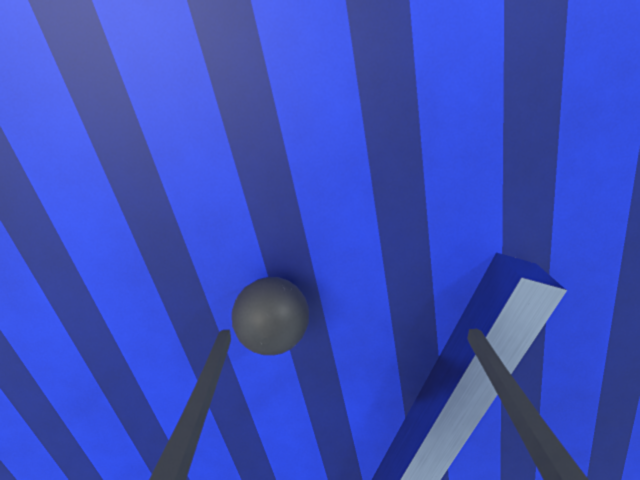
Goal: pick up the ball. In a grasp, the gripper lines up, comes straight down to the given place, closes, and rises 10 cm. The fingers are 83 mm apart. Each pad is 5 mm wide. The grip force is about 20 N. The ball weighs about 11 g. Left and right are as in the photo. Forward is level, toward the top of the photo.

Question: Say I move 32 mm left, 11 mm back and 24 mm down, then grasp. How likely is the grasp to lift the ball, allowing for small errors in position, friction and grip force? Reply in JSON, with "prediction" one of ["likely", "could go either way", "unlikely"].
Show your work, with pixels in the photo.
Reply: Open fingertips: (171, 317) and (367, 316)
Their height above the table: 19 mm
Way in: clear.
The fingers overlap it by 14 mm from their tips.
Width at the pads: 31 mm
Once gripped, the pads press on it about 10° from head-on.
Weight: about 11 g
Center of mass: (270, 315), 1 mm horizontally from the middle of where it's gripped
The pads can hold that.
Answer: {"prediction": "likely"}
